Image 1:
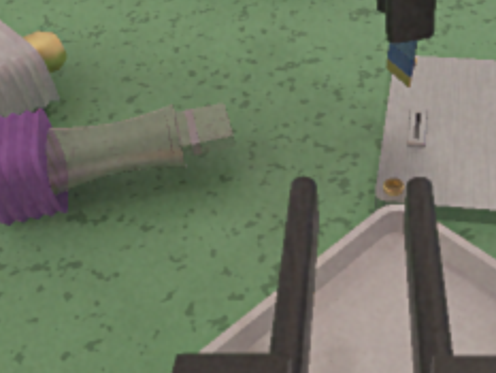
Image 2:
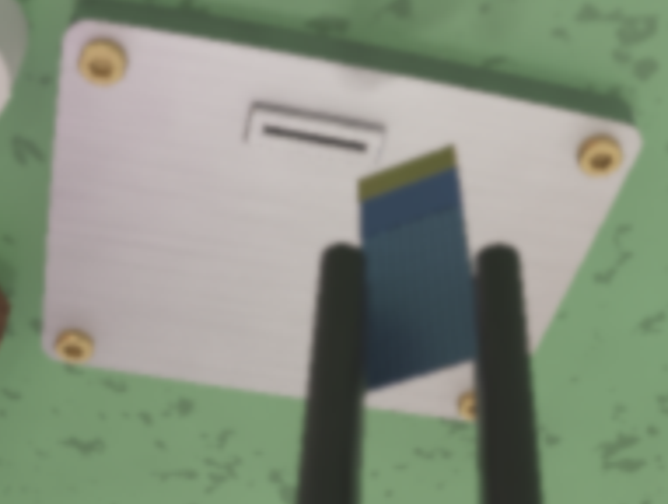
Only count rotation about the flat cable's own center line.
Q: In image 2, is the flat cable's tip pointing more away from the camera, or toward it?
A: Away
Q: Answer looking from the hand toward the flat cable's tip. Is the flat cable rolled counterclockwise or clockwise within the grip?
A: Counterclockwise
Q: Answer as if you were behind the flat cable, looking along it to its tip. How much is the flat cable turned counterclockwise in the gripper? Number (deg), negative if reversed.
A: 24
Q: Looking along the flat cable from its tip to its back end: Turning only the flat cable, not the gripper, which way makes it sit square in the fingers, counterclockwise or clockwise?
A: Counterclockwise
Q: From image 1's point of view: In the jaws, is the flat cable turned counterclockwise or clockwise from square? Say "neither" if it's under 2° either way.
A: Counterclockwise
